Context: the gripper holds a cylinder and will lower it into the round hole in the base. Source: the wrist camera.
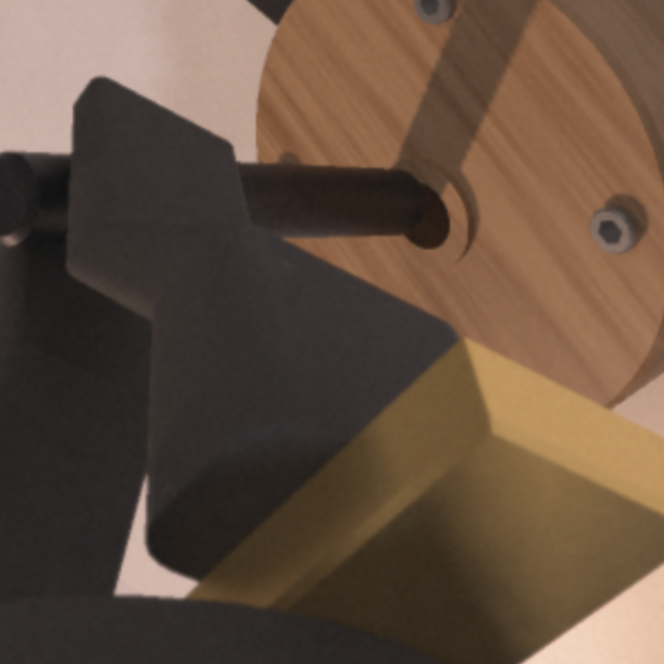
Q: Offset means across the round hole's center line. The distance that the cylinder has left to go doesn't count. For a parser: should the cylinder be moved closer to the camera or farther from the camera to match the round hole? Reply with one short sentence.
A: It should be moved closer to the camera.
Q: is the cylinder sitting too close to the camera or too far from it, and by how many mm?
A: too far from the camera, 1 mm
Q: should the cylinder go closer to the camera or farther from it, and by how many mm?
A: closer to the camera, 1 mm
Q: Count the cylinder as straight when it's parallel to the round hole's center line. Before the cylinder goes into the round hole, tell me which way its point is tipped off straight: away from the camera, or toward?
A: Away
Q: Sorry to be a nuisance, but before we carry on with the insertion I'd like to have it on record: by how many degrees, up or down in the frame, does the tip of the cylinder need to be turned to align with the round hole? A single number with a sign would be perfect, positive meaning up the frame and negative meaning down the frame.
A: +13°
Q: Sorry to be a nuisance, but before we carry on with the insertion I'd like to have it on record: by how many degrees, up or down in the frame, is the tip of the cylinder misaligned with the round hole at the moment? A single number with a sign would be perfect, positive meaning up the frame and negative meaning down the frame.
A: -13°
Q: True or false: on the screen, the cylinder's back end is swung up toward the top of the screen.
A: True
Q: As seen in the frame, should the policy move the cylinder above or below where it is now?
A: Below
